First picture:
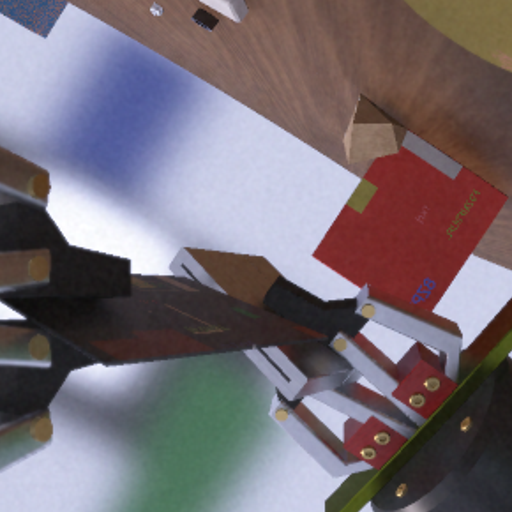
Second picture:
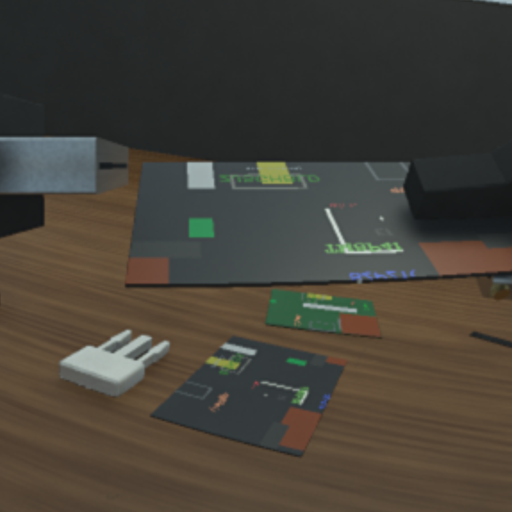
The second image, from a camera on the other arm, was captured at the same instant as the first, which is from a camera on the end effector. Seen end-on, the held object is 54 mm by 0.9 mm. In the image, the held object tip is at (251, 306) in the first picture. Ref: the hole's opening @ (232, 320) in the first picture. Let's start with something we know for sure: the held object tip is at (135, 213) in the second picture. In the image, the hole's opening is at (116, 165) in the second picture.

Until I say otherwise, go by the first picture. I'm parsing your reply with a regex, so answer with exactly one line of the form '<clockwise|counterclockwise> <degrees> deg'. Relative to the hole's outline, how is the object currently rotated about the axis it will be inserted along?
counterclockwise 22.1 deg

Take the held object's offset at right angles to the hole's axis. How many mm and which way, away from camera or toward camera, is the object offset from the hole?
10 mm toward the camera.

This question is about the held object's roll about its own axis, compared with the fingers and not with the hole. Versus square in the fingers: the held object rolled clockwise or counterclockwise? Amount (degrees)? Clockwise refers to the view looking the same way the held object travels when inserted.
20.0° clockwise

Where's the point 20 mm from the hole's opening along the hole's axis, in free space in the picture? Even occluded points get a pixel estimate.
(193, 321)

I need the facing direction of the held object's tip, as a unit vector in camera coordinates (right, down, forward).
[0.39, -0.02, 0.92]

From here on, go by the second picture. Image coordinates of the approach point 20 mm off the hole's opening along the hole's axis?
(211, 165)

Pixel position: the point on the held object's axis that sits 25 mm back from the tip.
(257, 213)

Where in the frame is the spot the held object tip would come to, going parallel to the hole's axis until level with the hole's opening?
(114, 213)

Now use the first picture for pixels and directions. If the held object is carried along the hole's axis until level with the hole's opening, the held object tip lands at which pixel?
(258, 305)
